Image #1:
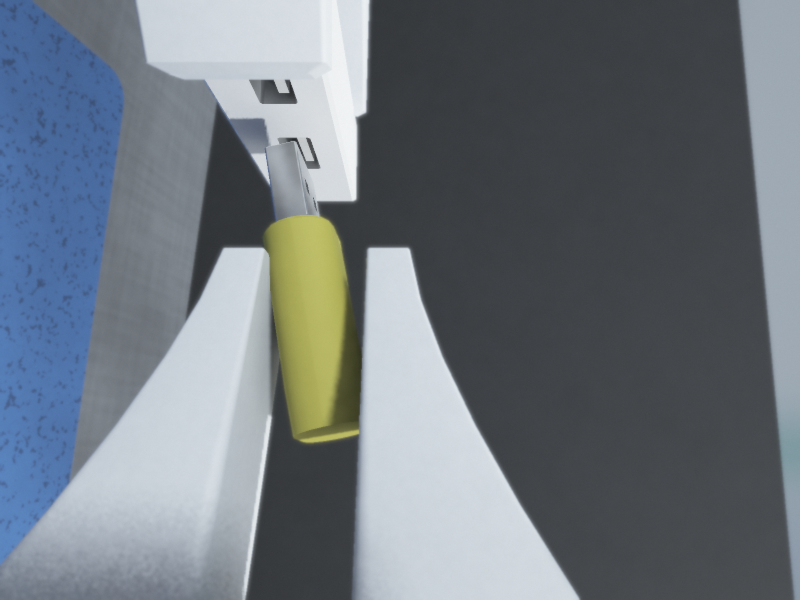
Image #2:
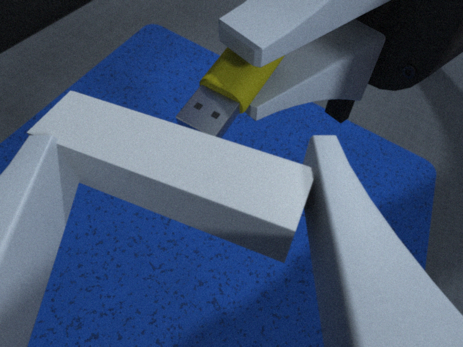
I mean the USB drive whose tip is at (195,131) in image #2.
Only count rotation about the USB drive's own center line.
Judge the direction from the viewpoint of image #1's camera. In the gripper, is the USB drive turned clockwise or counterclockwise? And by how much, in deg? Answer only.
counterclockwise, 4.3°
